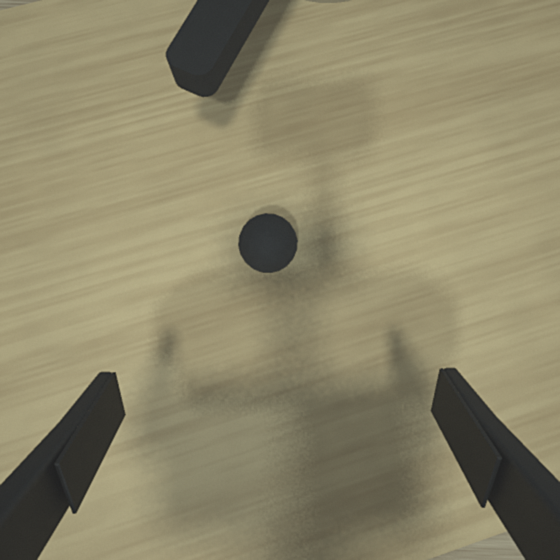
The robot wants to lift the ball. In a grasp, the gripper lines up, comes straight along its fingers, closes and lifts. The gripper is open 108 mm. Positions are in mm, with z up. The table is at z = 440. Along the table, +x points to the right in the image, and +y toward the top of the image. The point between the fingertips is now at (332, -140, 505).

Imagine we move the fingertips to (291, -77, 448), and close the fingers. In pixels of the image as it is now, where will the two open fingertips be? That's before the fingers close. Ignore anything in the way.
(99, 256) and (303, 254)

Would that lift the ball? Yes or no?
Yes

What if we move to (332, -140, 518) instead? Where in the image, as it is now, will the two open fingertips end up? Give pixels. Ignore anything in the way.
(105, 398) and (450, 394)
